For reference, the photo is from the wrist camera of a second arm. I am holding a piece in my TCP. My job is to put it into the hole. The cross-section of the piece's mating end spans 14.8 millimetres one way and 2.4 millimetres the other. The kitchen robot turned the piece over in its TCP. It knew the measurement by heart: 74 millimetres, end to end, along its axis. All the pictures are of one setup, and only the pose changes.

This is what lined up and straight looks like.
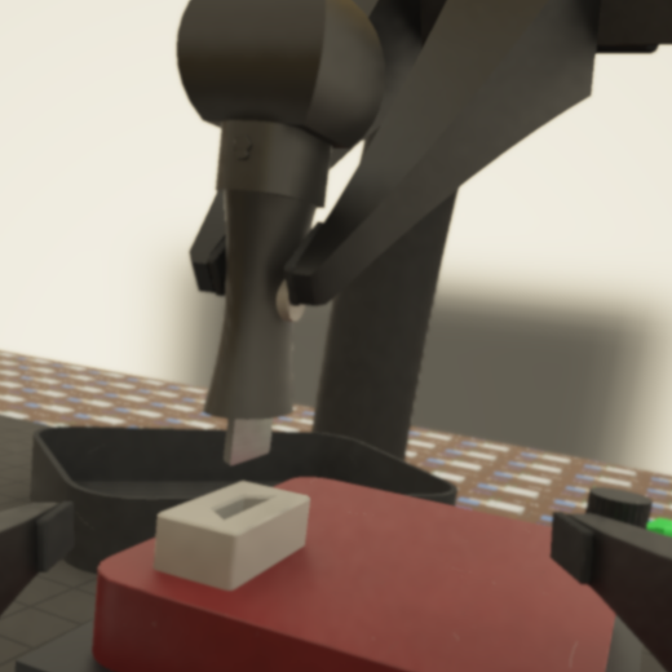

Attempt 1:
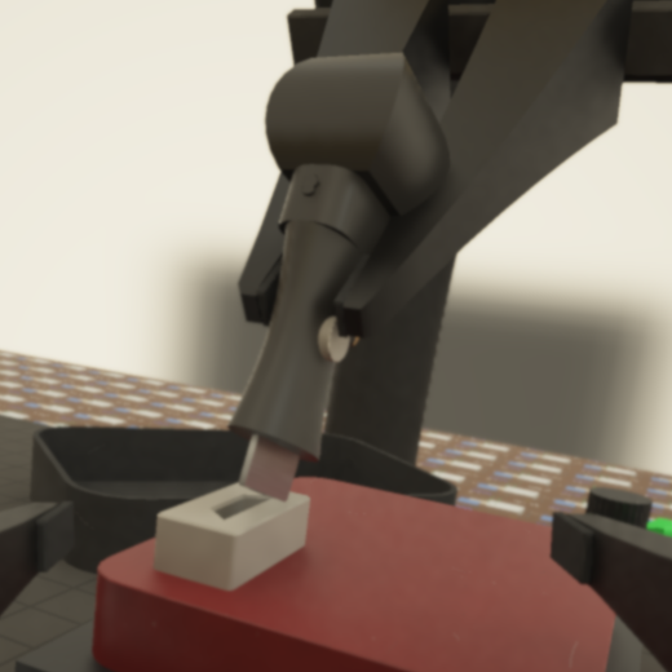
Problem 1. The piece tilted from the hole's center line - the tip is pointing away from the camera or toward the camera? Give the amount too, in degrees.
Toward, 18.4°
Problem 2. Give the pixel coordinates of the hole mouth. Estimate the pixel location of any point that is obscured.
(239, 504)
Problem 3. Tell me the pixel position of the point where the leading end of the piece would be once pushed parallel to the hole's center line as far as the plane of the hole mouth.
(257, 516)

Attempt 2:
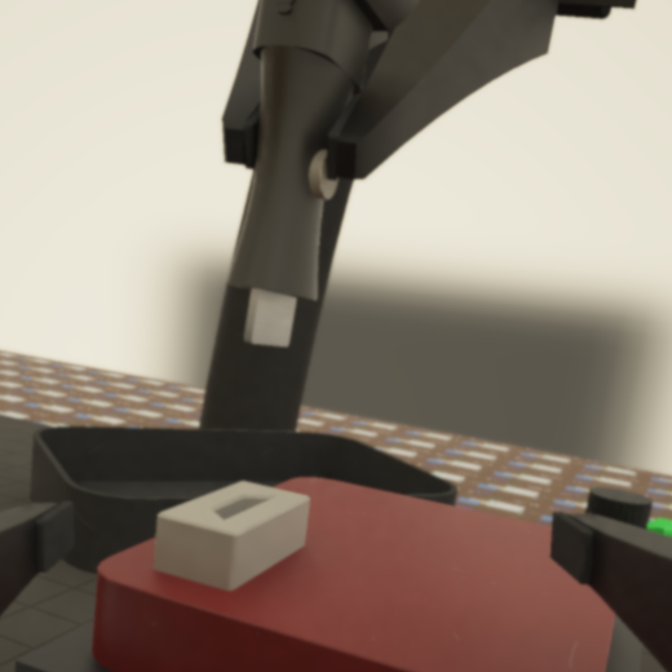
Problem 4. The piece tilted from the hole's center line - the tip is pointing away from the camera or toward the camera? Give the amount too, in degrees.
Toward, 3.1°
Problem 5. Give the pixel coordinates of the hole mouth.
(239, 504)
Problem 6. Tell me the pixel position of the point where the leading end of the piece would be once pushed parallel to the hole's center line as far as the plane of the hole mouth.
(246, 508)
